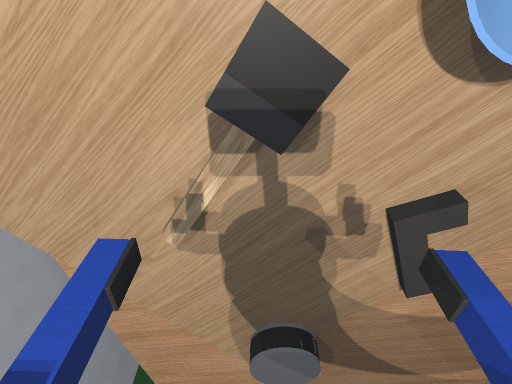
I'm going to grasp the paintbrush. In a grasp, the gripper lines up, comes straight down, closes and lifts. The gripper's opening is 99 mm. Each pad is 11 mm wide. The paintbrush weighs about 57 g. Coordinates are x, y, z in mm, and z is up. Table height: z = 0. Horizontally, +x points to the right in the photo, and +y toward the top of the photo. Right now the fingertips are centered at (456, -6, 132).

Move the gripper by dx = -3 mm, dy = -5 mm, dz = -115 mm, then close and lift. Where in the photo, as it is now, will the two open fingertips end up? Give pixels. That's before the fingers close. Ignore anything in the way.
(195, 133) and (338, 138)

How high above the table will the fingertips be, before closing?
16 mm

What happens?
The fingers miss it, and close on air.
